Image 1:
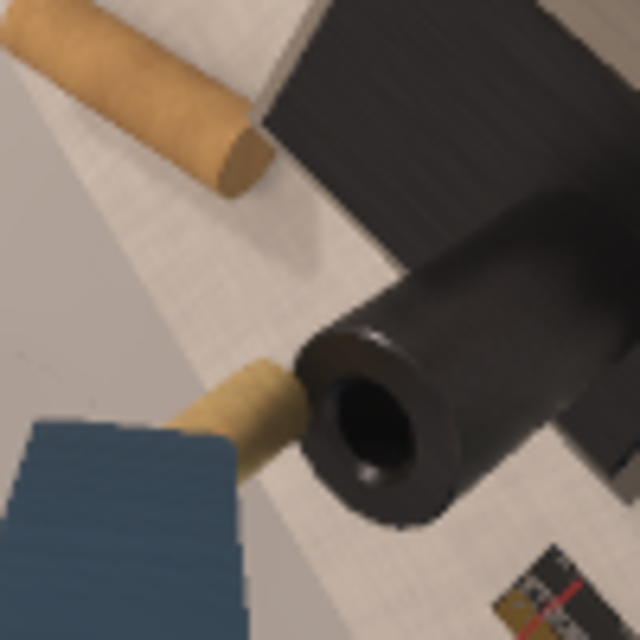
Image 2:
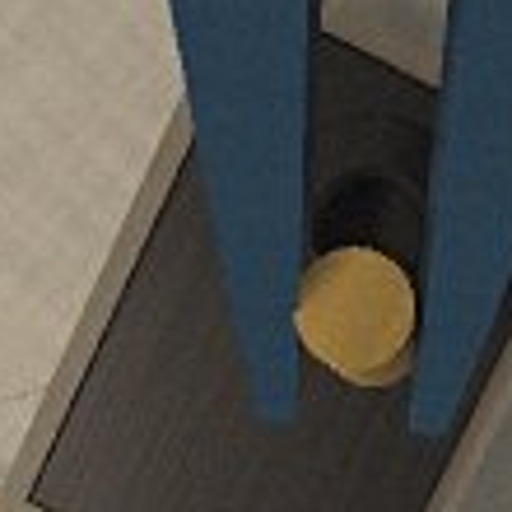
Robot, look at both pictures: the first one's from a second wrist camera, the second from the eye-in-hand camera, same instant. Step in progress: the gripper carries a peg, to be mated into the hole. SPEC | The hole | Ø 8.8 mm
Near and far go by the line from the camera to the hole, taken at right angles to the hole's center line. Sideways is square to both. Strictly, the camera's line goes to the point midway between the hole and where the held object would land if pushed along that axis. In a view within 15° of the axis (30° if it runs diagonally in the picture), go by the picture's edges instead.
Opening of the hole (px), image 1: [368, 429]
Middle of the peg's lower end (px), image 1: [272, 401]
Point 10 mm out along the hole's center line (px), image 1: [302, 480]
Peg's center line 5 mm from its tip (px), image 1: [241, 425]
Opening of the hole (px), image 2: [371, 228]
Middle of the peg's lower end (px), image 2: [373, 338]
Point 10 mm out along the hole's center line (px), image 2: [370, 224]
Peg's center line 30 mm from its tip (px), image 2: [358, 315]
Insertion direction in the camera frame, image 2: [-0.01, -0.19, 0.98]
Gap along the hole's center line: 2.4 mm
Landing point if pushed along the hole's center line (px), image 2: [373, 337]
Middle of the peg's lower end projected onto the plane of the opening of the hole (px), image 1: [288, 390]
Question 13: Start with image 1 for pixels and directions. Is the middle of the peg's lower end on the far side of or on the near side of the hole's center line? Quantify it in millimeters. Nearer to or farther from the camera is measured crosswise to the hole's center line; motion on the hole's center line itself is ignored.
Far side, 6.1 mm
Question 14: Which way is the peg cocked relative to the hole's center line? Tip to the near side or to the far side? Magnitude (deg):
Far side, 4°
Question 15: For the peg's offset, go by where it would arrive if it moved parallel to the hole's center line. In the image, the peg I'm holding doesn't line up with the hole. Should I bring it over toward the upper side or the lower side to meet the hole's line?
lower
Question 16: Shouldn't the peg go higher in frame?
No
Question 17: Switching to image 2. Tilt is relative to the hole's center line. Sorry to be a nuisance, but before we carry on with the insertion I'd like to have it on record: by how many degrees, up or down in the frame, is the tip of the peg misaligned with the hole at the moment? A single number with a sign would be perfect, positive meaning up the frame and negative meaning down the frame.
-4°
